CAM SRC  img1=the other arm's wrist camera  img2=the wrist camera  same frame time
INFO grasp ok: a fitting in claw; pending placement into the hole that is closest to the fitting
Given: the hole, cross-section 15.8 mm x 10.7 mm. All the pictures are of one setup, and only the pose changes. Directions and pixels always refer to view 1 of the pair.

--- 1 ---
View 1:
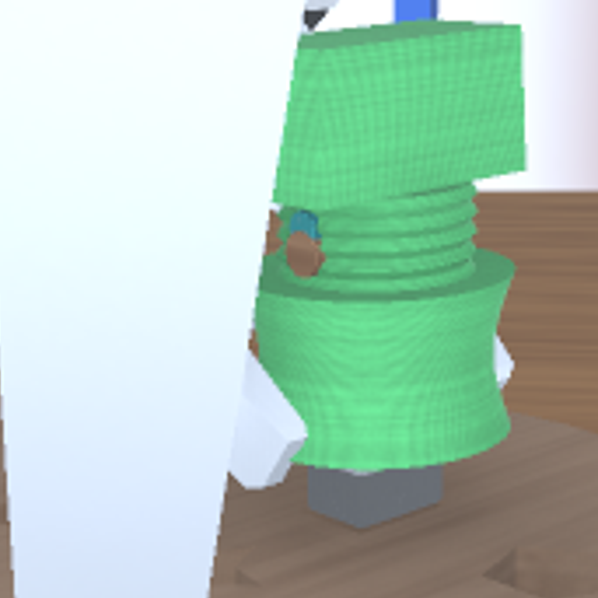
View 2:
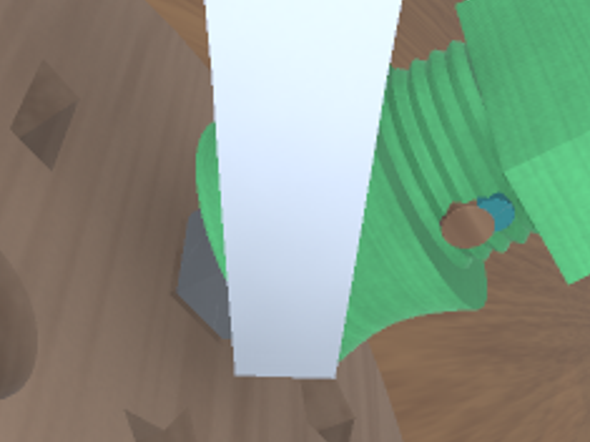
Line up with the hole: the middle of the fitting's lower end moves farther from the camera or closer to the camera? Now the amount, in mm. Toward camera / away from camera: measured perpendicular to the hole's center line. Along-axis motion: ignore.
0.0 mm

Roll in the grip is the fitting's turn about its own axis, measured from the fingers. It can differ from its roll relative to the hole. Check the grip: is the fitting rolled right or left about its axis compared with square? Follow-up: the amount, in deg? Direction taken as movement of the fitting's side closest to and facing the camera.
0°

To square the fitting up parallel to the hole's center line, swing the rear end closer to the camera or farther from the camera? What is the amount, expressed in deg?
0°

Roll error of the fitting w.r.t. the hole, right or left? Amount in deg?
0°

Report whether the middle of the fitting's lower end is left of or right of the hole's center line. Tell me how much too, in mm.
0.0 mm

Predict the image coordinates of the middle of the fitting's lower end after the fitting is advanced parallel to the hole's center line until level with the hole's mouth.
x=374, y=506

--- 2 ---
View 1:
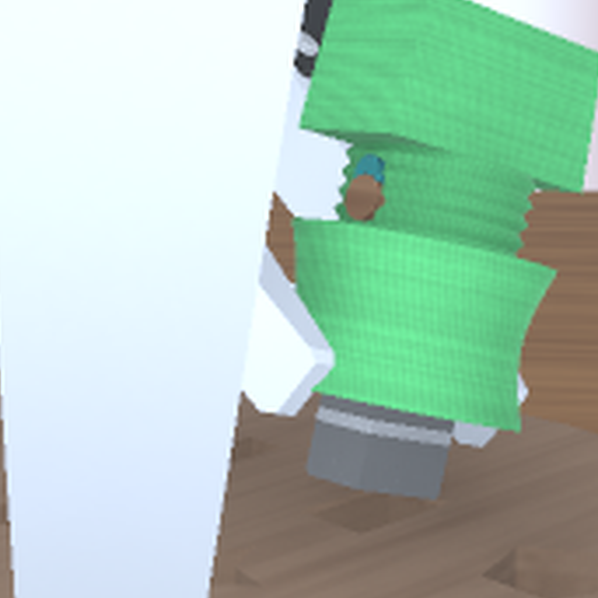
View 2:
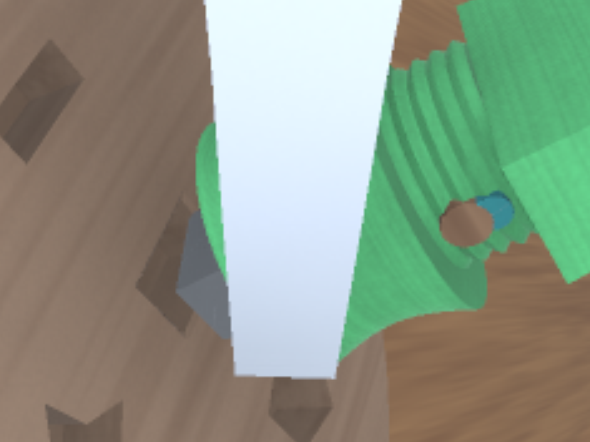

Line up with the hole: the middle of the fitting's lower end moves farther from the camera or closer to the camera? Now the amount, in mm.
Farther, 2.0 mm

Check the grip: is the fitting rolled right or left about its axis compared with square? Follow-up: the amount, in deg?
Left, 1°

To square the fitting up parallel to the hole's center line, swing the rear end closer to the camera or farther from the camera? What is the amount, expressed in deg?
Closer, 15°

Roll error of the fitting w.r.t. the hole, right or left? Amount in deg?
Left, 1°

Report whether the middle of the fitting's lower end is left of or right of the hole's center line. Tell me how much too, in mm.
Left, 0.5 mm

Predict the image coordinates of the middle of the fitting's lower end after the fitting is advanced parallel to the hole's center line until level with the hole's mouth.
x=371, y=511

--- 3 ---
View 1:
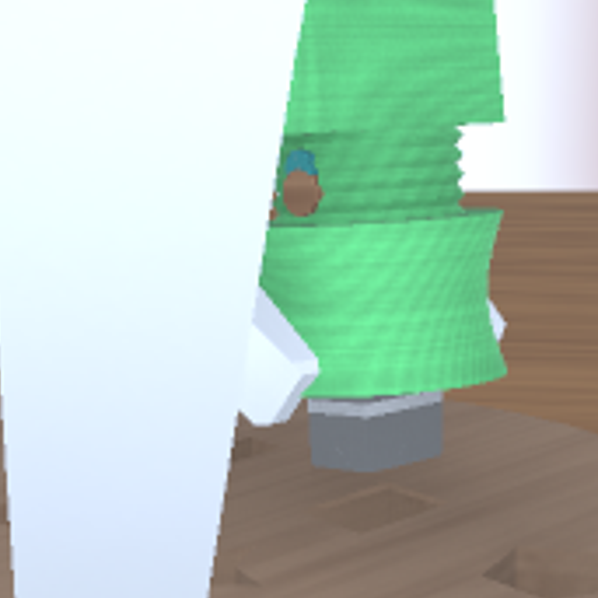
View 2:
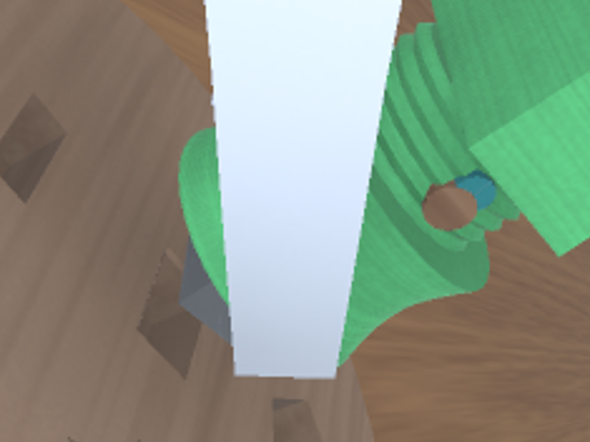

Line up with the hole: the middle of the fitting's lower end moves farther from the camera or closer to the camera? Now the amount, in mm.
Closer, 2.1 mm

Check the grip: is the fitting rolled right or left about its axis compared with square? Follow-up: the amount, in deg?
0°

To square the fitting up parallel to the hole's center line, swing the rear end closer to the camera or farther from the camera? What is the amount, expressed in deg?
Closer, 9°

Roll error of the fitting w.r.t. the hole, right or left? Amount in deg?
Right, 5°

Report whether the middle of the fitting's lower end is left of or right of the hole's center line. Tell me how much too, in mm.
Right, 0.3 mm

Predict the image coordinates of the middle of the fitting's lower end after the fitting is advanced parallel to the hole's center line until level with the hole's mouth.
x=377, y=501
